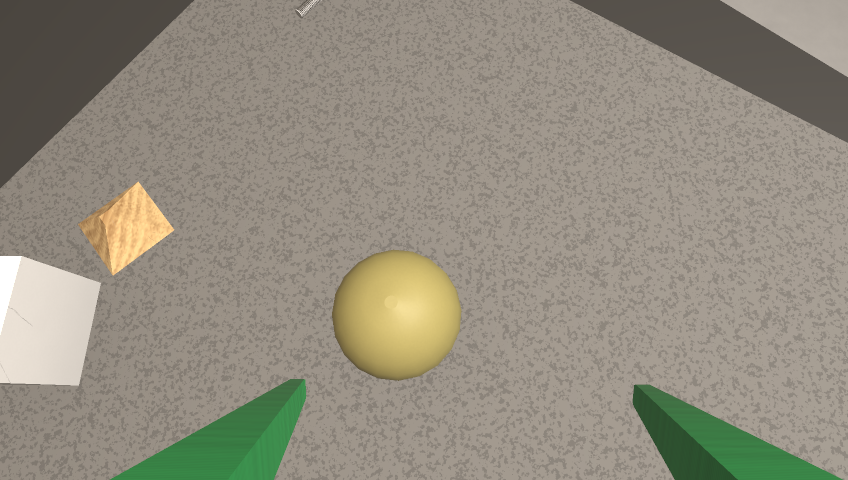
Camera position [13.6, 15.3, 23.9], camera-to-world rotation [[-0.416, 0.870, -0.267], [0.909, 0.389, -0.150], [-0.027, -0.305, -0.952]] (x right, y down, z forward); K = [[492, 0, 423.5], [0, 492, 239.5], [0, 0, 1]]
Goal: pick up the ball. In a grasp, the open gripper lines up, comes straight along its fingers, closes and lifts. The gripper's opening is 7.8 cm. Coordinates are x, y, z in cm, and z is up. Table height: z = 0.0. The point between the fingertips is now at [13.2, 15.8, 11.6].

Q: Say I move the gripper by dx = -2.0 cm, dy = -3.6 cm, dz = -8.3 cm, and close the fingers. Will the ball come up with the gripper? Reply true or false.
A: true

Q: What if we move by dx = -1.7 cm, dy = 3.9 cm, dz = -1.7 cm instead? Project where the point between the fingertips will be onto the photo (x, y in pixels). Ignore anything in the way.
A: [622, 396]

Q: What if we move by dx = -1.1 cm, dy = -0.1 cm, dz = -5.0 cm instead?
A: [468, 360]

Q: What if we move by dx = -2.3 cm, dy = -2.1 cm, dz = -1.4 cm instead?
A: [427, 282]
